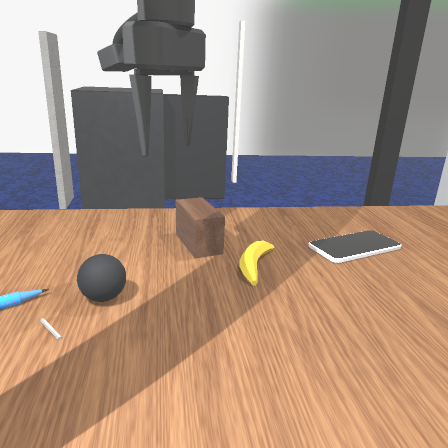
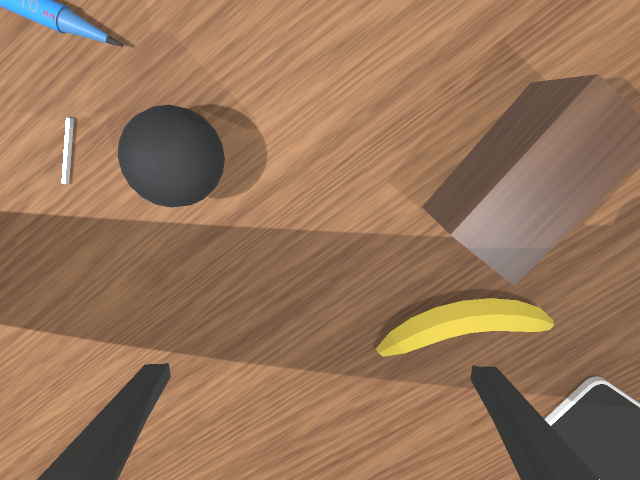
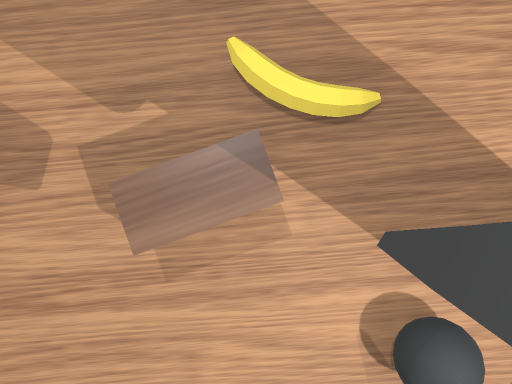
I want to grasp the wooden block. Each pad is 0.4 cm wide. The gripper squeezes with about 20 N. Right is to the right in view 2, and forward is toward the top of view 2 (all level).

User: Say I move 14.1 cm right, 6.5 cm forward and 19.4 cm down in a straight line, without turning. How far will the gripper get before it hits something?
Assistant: About 14.8 cm
